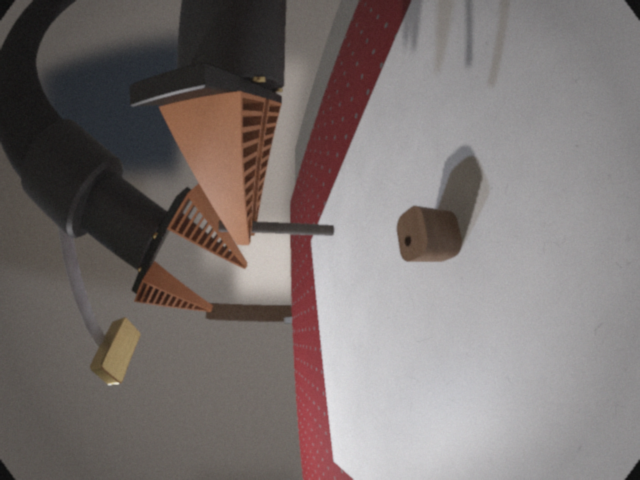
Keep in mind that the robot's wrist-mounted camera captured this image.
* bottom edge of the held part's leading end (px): (332, 236)
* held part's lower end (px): (332, 230)
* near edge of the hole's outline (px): (411, 241)
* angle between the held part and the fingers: 82°
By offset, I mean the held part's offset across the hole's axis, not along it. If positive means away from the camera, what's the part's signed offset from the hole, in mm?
+3.4 mm
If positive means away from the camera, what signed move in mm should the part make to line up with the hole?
-3.4 mm
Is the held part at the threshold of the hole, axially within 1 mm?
no
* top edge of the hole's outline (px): (408, 234)
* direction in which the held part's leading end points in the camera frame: [0.96, 0.03, 0.27]
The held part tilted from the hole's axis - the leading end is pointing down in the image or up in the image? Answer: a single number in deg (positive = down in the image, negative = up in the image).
-1
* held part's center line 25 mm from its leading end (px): (282, 228)
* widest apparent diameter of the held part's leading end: 11 px
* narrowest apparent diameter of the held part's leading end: 3 px
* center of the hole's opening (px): (407, 240)
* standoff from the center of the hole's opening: 43.1 mm
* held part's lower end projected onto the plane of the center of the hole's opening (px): (404, 235)
